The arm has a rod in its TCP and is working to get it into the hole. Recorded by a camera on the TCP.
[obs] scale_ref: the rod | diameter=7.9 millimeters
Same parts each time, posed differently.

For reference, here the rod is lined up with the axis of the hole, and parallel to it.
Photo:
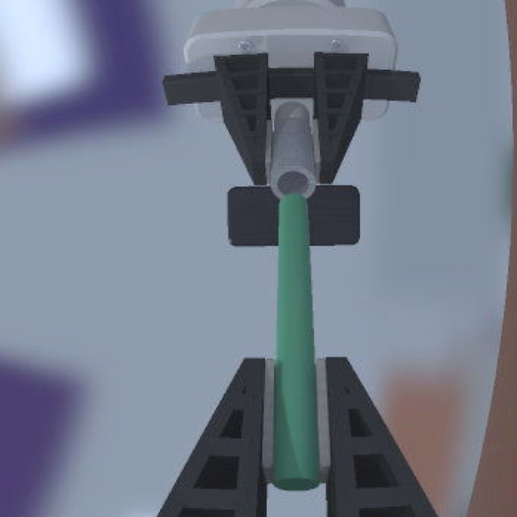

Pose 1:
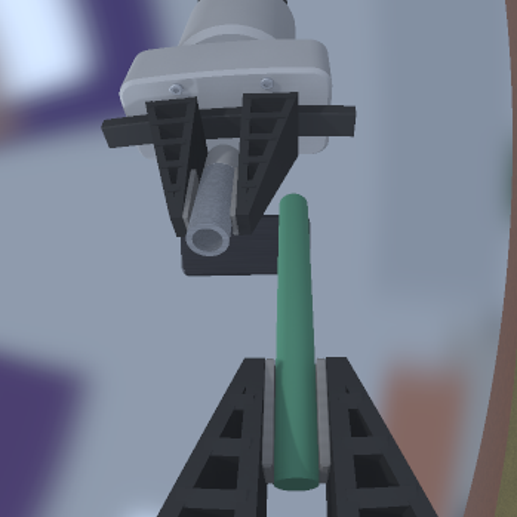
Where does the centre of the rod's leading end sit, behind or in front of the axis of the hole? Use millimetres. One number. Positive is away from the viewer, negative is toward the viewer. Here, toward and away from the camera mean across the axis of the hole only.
-17.2

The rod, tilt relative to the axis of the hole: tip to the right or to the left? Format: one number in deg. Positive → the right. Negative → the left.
0

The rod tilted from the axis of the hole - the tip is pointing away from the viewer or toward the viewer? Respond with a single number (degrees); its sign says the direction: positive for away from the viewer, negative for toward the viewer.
1

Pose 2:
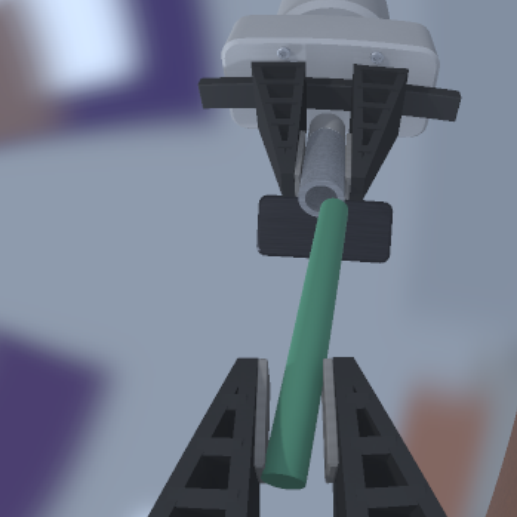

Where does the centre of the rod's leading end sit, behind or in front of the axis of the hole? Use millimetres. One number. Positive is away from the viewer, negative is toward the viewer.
-0.1

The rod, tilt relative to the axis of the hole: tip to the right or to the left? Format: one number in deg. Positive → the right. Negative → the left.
4

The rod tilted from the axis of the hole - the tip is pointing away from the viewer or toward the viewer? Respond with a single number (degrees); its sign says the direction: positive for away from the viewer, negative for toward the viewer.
0

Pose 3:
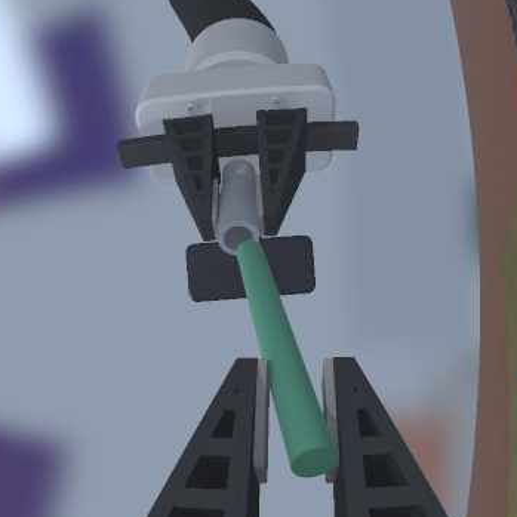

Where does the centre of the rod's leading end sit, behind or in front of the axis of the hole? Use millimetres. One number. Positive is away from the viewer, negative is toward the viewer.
-1.3

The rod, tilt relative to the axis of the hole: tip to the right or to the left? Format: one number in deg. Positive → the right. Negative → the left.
-6

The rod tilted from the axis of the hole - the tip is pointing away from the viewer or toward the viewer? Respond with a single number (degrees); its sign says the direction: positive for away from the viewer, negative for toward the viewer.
10

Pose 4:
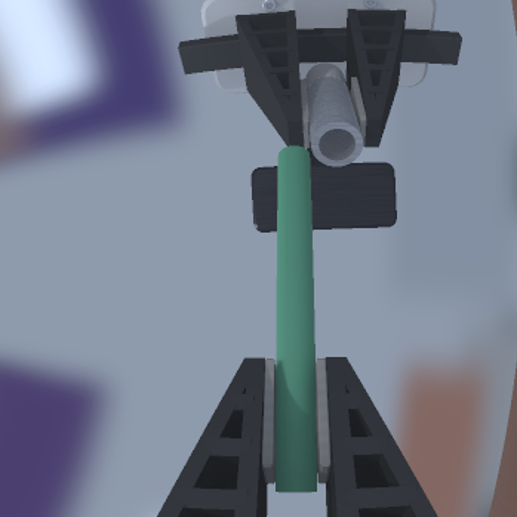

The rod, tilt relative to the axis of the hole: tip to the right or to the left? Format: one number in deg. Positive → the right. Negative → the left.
2

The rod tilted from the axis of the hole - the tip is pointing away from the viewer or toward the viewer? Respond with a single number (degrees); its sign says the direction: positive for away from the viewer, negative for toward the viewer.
-19

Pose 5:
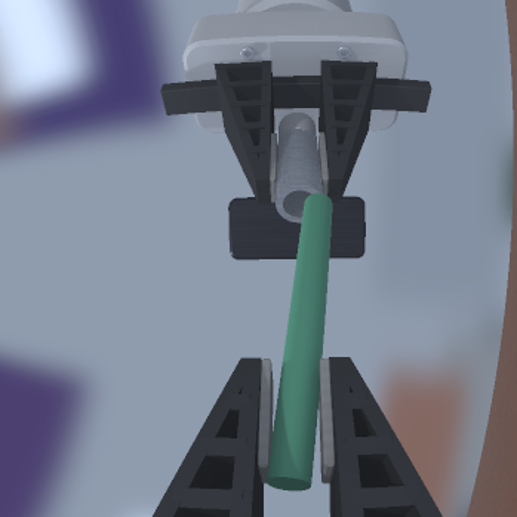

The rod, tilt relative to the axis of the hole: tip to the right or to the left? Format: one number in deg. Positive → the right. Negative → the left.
6
